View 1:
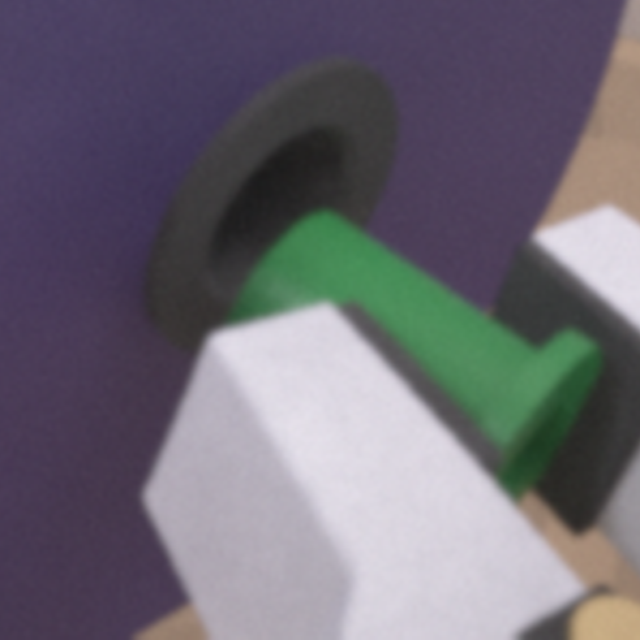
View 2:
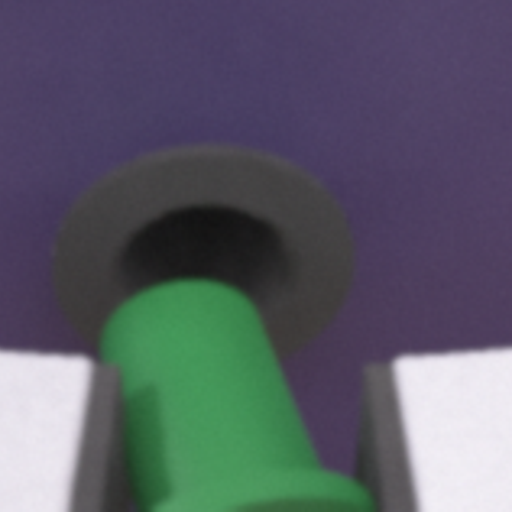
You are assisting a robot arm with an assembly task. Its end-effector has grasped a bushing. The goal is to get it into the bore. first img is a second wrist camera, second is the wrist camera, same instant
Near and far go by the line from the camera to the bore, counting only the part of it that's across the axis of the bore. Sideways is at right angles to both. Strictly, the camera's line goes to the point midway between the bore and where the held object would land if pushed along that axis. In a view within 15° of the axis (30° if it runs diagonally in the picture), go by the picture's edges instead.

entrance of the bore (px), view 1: [284, 216]
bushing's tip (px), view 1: [283, 290]
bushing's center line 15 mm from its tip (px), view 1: [454, 418]
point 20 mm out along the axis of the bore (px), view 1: [490, 394]
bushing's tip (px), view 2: [181, 340]
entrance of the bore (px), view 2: [205, 277]
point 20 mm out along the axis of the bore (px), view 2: [233, 497]
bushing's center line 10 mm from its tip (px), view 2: [213, 445]
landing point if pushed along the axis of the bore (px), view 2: [178, 307]
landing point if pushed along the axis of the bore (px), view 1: [250, 260]
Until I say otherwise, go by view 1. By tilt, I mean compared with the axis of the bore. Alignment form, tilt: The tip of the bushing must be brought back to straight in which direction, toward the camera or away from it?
The tip must be brought back 6° away from the camera.
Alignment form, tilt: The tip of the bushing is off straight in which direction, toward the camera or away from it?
The tip is off straight by 6° toward the camera.
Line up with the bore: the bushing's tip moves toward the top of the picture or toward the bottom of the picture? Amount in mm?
3 mm up
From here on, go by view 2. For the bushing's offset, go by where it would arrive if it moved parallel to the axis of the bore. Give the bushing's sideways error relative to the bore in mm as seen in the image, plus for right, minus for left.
-2 mm
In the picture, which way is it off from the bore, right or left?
left
